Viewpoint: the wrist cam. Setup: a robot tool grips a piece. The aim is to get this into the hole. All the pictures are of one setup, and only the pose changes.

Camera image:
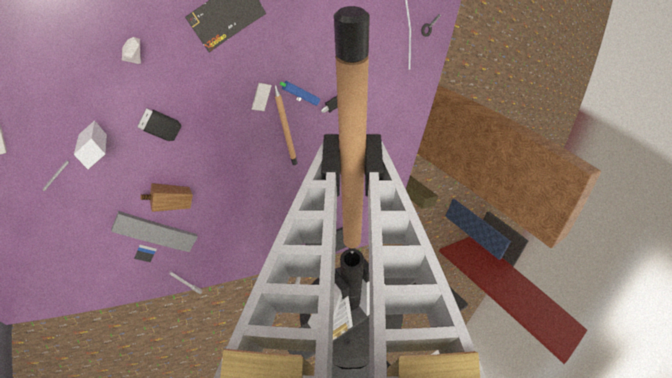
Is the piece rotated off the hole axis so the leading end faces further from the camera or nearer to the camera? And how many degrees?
0°
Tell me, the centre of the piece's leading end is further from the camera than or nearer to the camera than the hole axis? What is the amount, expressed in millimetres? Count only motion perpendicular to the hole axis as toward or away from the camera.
0.0 mm
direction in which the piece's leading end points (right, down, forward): [0.03, 0.56, 0.83]

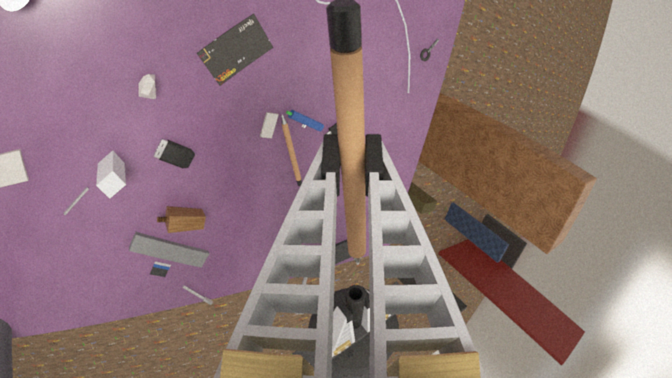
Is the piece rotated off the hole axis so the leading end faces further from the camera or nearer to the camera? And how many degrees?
nearer, 5°
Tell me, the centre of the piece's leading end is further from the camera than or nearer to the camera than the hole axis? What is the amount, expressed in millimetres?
nearer, 1.8 mm
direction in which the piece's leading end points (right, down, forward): [0.07, 0.64, 0.77]

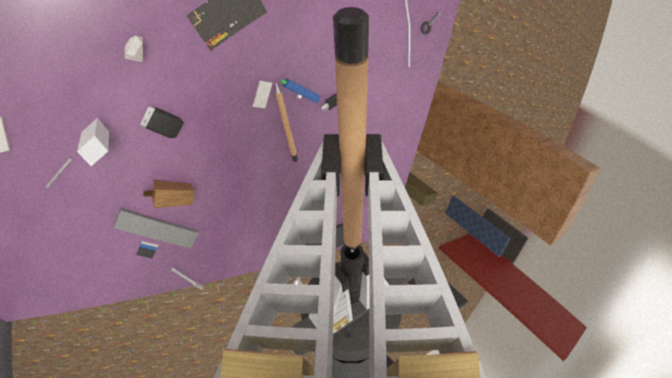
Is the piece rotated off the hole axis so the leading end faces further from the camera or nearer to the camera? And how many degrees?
0°
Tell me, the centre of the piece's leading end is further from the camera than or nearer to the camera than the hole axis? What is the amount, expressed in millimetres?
nearer, 4.3 mm
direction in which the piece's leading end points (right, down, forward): [0.04, 0.56, 0.83]

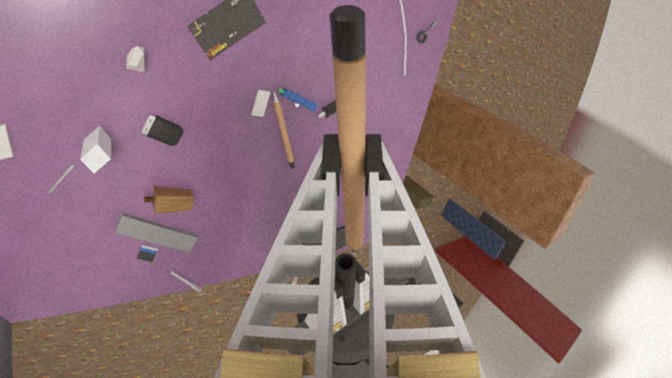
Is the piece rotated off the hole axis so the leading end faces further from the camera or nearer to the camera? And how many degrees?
nearer, 1°
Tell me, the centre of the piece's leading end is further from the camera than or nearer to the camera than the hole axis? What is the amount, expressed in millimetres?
nearer, 5.6 mm
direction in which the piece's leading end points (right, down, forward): [0.05, 0.57, 0.82]

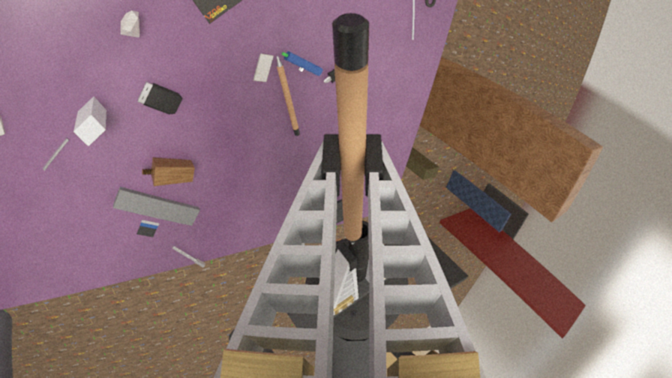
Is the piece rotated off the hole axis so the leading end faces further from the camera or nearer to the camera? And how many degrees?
nearer, 1°
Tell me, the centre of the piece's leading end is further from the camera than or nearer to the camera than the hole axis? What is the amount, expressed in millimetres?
nearer, 7.2 mm
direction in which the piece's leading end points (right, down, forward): [0.04, 0.51, 0.86]

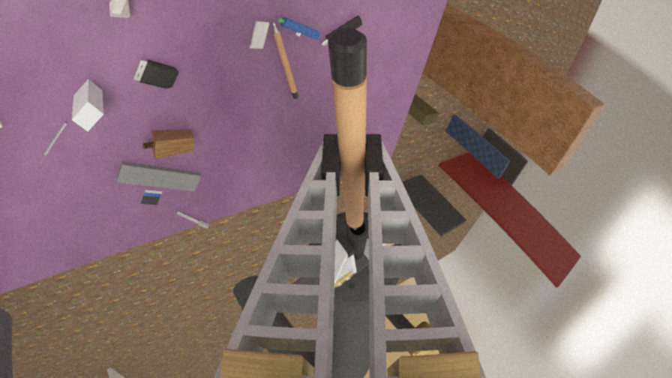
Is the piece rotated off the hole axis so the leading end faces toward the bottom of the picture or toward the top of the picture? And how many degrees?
down, 5°
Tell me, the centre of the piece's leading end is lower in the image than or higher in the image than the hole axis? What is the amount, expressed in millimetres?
lower, 3.2 mm
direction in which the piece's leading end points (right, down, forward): [0.06, 0.40, 0.91]

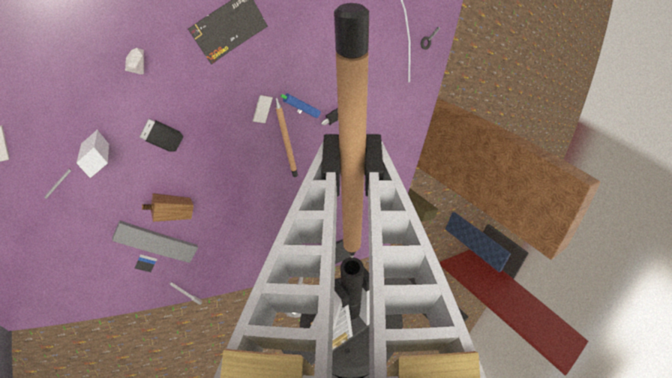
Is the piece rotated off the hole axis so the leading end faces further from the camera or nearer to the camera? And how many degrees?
0°
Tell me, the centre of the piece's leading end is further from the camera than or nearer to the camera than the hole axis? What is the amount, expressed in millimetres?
nearer, 0.1 mm
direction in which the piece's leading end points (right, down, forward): [0.03, 0.59, 0.80]

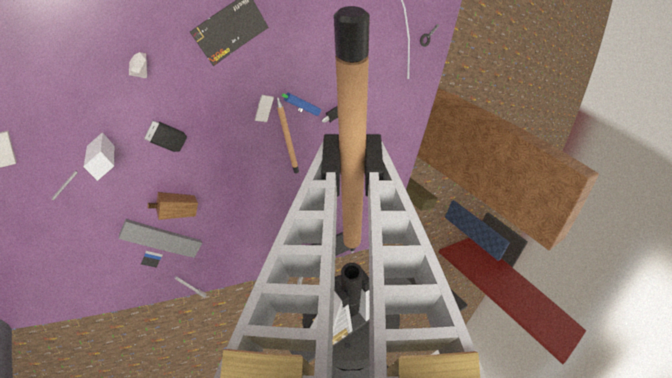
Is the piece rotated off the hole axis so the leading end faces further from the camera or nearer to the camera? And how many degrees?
0°
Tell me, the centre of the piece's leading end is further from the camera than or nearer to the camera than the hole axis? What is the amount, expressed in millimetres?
further, 0.1 mm
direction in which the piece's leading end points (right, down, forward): [0.03, 0.56, 0.83]
